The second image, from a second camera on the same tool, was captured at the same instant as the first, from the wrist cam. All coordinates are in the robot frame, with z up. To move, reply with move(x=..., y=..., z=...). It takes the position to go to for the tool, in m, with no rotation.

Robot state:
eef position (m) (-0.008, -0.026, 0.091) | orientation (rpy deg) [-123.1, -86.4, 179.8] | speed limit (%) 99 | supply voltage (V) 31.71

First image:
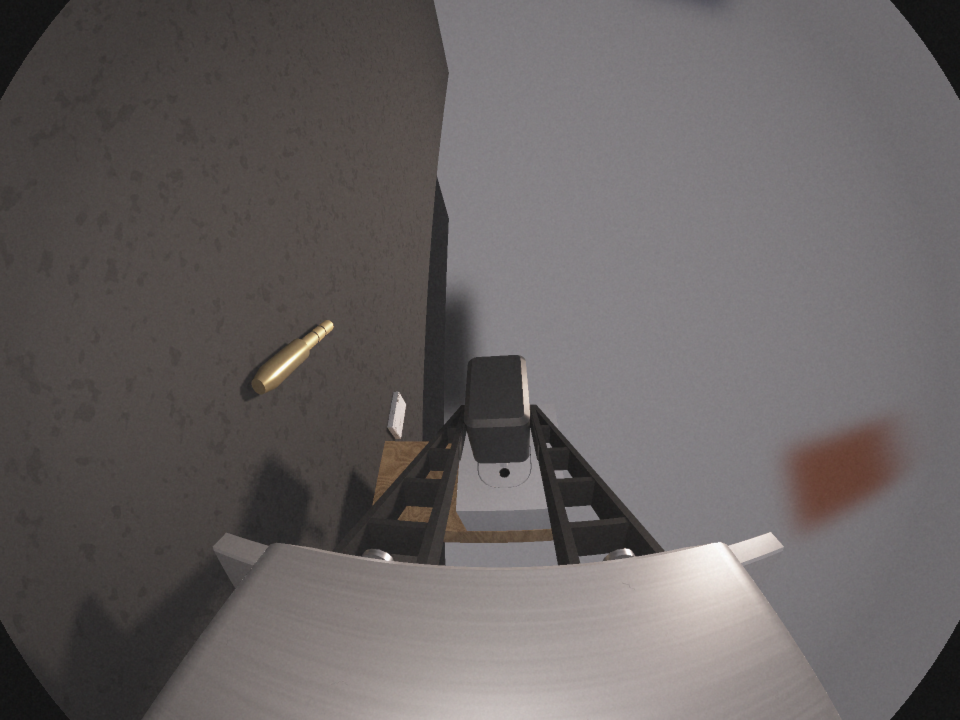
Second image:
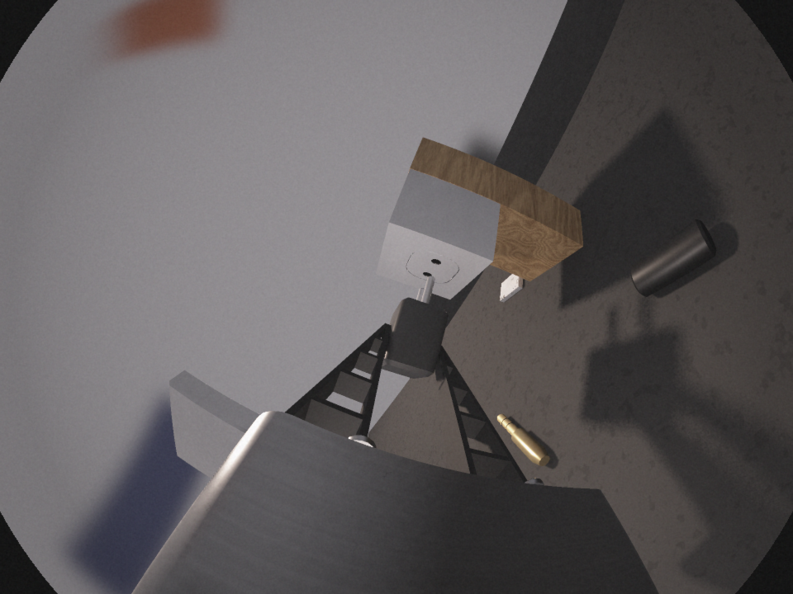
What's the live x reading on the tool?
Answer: -0.008 m
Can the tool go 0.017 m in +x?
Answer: move(x=0.009, y=-0.026, z=0.091)
